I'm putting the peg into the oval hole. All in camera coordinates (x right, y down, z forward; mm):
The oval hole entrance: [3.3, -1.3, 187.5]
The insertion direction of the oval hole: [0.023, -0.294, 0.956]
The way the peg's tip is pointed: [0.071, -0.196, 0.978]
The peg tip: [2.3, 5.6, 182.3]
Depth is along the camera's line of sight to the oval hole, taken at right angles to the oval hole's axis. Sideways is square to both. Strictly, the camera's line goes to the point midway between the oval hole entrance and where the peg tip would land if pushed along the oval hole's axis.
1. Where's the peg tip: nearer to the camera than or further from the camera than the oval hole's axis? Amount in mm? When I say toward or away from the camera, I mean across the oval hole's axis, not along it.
further, 5.1 mm
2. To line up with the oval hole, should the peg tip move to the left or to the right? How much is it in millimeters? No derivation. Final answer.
right, 0.7 mm
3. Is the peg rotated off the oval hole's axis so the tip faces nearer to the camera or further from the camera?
further
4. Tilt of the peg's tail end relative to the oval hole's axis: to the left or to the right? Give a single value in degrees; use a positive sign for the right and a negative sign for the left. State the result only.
-3
